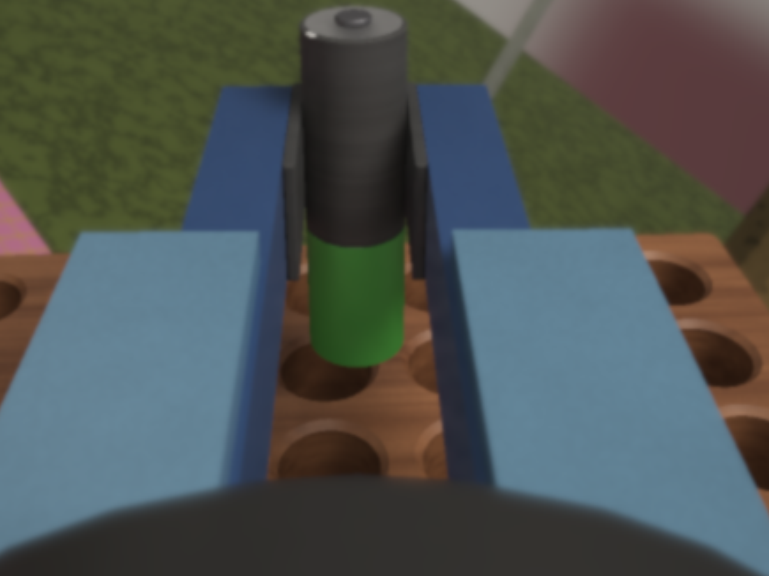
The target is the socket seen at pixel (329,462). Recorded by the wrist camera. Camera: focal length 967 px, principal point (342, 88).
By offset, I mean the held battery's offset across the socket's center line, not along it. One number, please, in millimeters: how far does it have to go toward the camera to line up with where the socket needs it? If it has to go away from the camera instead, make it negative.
+20 mm
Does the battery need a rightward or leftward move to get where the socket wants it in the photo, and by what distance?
Leftward, 6 mm
